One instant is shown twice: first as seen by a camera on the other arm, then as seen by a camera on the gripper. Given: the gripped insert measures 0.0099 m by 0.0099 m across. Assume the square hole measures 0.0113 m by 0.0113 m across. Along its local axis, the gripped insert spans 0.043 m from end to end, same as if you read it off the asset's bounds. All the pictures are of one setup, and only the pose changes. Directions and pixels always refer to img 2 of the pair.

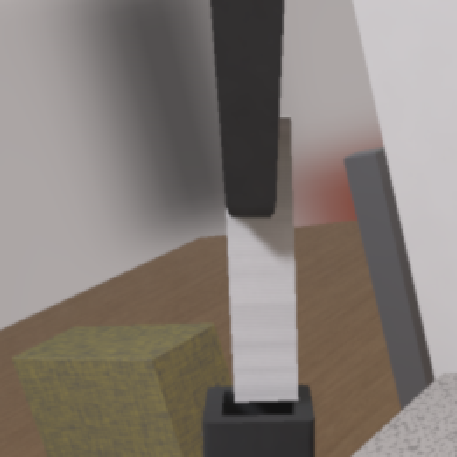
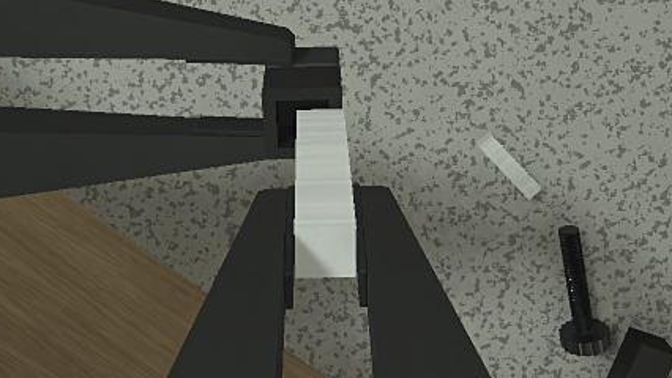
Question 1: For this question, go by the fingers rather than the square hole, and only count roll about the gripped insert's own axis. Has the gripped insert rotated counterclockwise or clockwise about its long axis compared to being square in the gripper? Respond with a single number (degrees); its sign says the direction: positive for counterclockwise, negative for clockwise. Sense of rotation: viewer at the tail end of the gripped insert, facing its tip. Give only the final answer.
-1
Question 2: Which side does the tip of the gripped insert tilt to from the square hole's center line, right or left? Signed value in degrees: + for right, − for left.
-1
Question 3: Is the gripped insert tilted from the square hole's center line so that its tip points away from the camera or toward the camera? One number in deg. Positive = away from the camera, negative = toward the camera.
1
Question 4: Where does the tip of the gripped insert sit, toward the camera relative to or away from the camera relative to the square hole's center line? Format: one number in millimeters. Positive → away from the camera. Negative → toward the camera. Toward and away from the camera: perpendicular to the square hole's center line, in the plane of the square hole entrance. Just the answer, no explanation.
1.2
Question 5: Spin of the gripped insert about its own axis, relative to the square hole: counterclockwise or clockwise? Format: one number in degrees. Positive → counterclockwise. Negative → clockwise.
-1
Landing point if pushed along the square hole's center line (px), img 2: (320, 129)

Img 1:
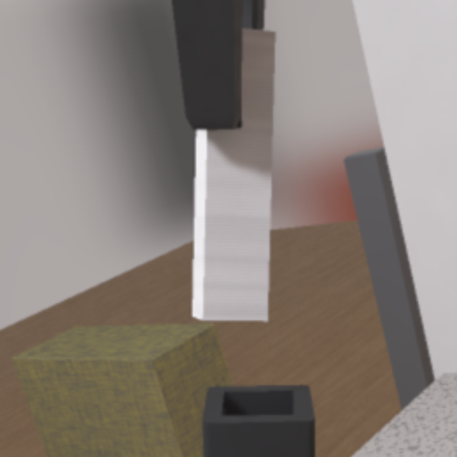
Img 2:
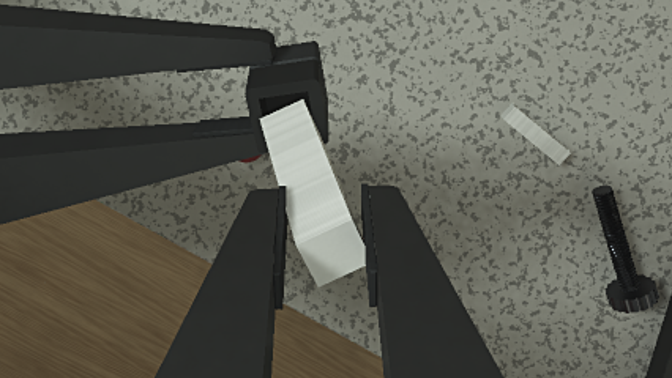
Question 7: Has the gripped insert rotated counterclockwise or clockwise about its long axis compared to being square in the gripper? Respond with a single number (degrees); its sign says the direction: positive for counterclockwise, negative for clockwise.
20
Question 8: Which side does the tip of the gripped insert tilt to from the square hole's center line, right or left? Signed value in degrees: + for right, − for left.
-11
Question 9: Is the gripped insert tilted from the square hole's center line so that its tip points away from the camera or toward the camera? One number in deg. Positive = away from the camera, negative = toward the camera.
0
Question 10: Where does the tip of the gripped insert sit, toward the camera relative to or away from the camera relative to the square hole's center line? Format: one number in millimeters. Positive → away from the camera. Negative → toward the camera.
-4.6
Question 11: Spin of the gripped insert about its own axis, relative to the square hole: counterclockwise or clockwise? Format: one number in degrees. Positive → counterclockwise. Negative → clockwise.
13
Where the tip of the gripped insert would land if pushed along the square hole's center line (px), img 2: (292, 99)
